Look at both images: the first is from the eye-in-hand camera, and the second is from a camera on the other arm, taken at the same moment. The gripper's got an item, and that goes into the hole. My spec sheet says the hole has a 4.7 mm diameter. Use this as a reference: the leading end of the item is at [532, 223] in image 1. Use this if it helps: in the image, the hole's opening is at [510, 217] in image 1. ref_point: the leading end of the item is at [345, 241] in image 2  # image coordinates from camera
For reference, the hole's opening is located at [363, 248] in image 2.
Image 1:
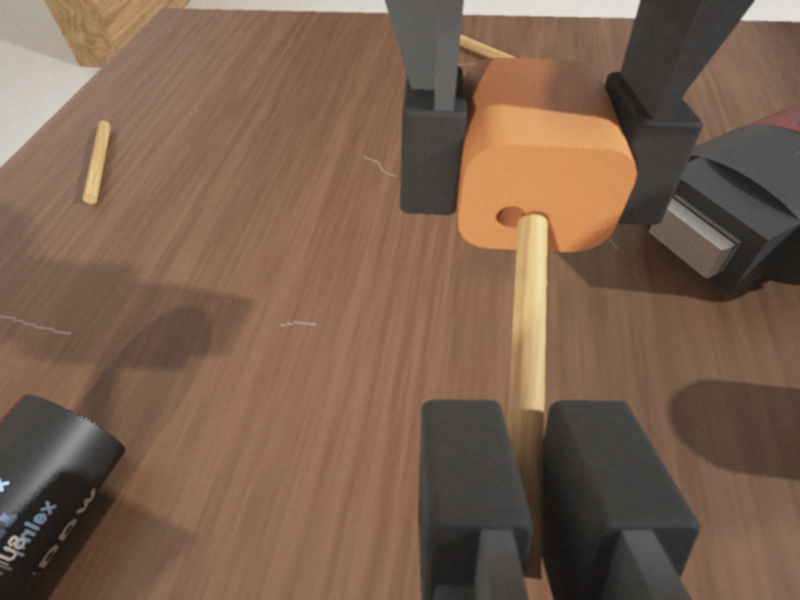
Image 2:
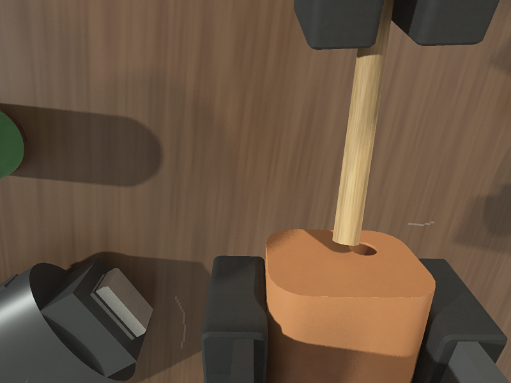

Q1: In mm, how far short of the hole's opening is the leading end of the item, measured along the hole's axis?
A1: 1.4 mm

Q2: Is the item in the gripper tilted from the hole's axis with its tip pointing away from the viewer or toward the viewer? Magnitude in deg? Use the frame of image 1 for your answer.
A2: 12° toward

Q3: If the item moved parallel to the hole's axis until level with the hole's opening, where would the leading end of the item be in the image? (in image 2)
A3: [344, 248]

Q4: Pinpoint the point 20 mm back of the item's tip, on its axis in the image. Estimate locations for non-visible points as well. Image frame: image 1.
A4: [528, 340]

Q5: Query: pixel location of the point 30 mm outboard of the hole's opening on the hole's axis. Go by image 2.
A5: [390, 65]

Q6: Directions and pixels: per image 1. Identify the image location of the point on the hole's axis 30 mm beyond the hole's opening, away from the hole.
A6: [530, 379]

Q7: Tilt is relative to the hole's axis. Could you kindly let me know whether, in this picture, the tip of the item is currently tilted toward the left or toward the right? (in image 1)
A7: The tip is tilted toward the right.

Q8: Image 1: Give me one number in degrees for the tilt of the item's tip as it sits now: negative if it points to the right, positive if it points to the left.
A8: -8°

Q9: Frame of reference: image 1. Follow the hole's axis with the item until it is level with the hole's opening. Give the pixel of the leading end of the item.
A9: [531, 217]

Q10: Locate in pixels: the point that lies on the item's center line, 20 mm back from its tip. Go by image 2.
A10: [361, 124]

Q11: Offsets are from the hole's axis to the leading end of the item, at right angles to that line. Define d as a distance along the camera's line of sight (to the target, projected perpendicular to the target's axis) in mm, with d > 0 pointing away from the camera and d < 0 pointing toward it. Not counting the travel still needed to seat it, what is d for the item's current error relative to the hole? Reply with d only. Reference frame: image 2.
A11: -1.3

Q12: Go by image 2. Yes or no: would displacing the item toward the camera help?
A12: No
